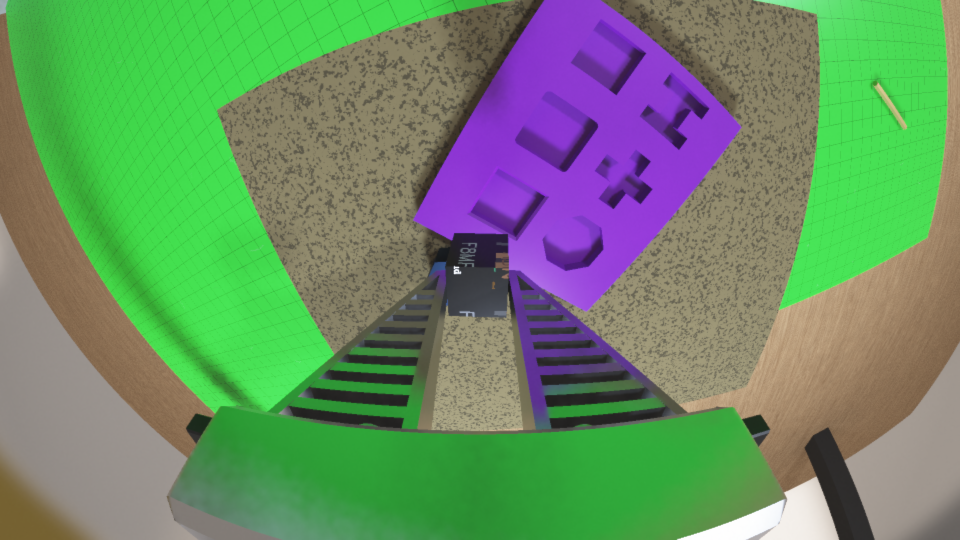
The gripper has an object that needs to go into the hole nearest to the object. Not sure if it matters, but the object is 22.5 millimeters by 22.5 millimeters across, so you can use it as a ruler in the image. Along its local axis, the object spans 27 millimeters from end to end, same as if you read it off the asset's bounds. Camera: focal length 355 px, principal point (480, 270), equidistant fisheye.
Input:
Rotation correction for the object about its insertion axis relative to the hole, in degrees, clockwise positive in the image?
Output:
+30.1

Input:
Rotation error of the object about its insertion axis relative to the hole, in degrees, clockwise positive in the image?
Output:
-30.1

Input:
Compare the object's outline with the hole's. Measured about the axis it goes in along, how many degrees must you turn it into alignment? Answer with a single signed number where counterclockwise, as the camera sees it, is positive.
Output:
-30.1 degrees

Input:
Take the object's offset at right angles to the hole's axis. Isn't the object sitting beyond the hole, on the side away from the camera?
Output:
Yes

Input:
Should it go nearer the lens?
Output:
Yes

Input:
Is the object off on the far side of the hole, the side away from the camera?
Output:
Yes

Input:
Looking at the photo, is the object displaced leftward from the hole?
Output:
Yes

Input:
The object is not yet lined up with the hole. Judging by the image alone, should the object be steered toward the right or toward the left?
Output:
Toward the right
